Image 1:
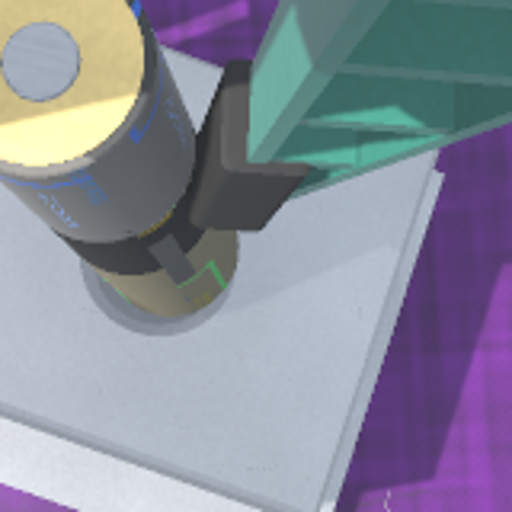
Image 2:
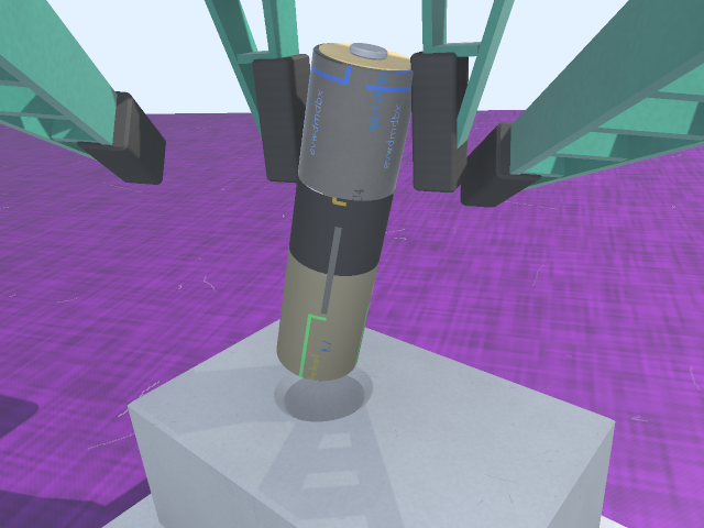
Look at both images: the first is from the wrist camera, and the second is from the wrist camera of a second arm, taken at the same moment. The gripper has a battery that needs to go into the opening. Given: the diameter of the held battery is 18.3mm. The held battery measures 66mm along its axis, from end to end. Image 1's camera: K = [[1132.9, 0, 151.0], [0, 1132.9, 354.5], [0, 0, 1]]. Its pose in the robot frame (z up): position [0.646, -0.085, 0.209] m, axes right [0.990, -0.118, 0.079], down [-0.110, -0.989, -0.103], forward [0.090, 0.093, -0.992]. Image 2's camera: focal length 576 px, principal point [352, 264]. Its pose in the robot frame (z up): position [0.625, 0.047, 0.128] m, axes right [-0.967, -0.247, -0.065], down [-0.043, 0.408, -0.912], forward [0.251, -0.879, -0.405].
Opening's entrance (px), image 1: [159, 258]
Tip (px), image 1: [172, 250]
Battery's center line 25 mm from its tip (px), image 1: [137, 200]
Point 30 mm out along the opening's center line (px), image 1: [181, 209]
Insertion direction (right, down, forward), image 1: [-0.08, 0.10, 0.99]
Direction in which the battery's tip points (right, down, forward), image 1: [0.18, 0.14, 0.97]
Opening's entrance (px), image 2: [323, 389]
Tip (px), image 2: [317, 353]
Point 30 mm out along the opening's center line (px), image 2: [311, 270]
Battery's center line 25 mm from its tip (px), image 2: [333, 259]
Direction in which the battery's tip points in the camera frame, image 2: [-0.16, 0.84, 0.51]
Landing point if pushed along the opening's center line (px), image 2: [320, 386]
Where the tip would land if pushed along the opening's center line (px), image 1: [166, 262]
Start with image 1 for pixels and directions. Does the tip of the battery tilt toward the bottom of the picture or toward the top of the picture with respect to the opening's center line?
Down
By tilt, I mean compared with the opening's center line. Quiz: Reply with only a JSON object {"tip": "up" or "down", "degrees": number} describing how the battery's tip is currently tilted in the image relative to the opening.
{"tip": "down", "degrees": 2}
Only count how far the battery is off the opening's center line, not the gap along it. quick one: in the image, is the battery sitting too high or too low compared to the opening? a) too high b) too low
b
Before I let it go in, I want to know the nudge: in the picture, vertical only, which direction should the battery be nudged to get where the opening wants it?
Up
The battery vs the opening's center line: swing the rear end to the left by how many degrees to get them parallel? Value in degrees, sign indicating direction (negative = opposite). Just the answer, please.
-15
